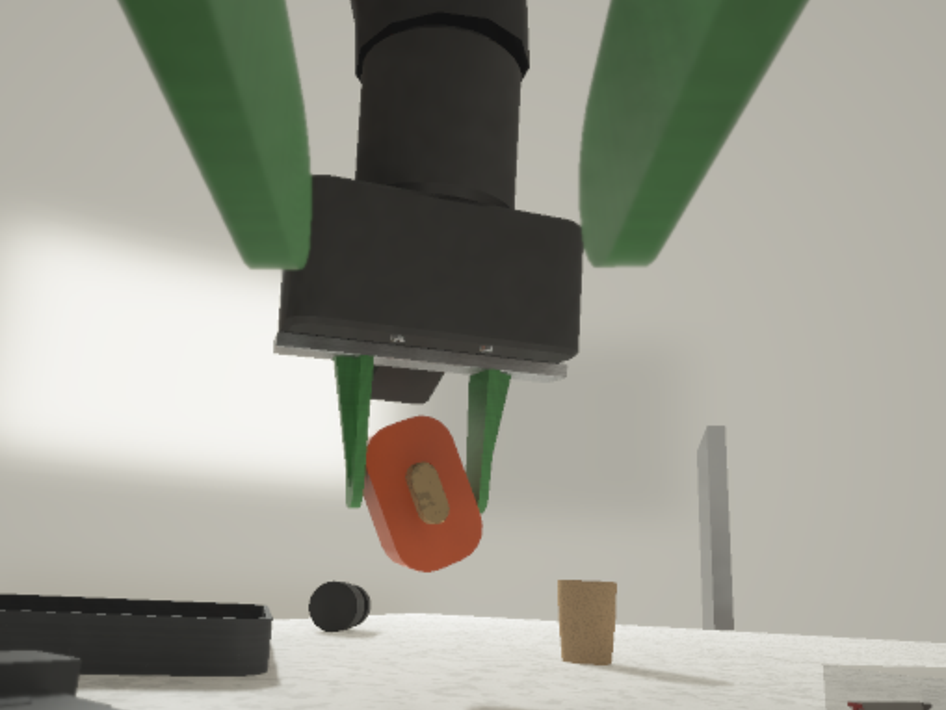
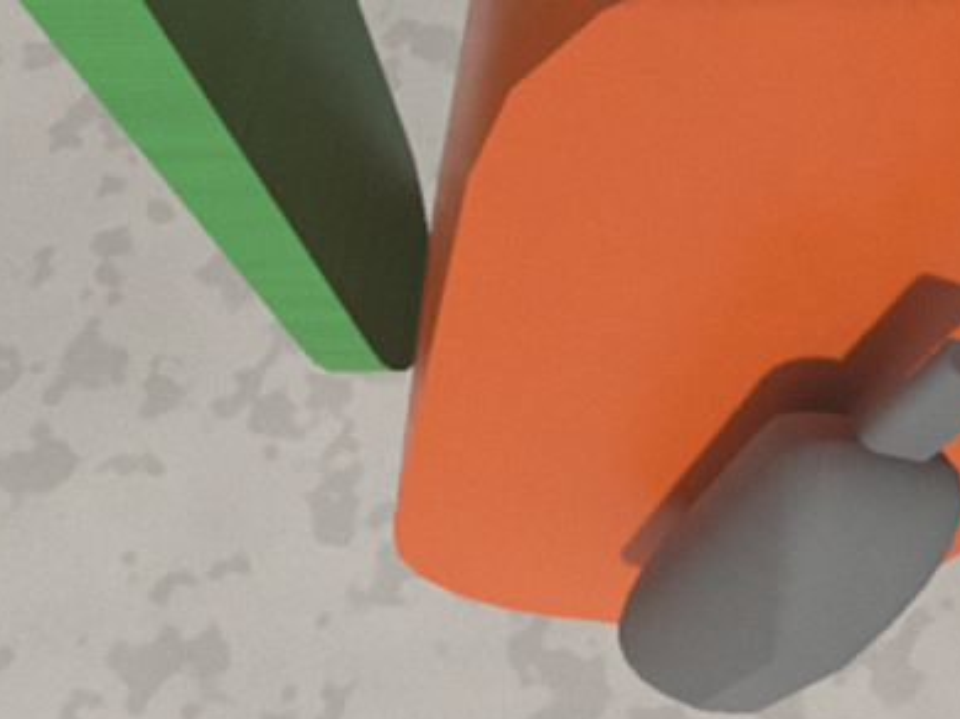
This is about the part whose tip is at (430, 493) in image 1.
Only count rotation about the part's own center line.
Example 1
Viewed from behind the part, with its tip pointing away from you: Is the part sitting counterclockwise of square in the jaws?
no
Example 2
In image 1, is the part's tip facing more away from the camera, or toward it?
toward
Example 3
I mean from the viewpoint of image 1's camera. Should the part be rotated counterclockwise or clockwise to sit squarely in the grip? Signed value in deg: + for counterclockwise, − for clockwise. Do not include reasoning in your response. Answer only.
-23
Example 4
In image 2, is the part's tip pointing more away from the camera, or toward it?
away
